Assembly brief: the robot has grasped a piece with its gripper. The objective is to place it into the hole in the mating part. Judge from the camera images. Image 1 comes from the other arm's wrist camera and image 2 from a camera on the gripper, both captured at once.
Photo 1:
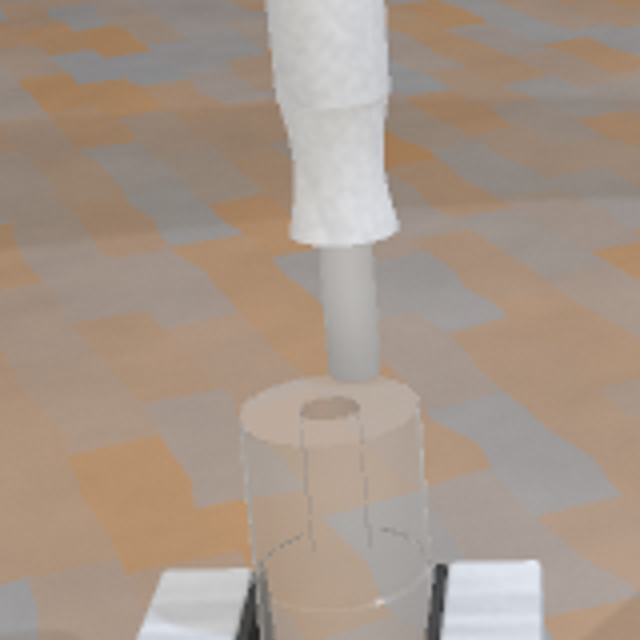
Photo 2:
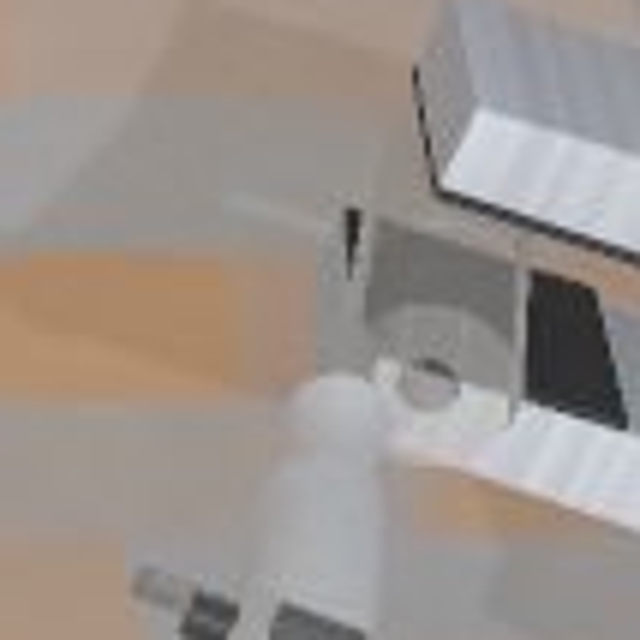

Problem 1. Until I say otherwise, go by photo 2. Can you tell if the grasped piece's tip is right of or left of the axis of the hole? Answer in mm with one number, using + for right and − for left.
-6
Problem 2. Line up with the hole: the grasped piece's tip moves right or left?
Right
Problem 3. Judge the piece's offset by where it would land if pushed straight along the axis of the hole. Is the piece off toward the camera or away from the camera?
toward the camera
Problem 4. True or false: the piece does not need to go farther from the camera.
False
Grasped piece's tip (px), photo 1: (355, 372)
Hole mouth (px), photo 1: (329, 408)
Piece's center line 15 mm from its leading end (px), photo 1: (339, 175)
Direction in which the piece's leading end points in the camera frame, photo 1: [0.04, 0.95, 0.30]
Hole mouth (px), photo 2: (429, 386)
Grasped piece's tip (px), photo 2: (349, 341)
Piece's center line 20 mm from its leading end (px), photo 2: (322, 503)
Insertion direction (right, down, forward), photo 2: [-0.03, -0.44, 0.90]
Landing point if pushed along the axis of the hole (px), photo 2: (350, 340)
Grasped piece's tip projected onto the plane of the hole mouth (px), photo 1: (355, 374)
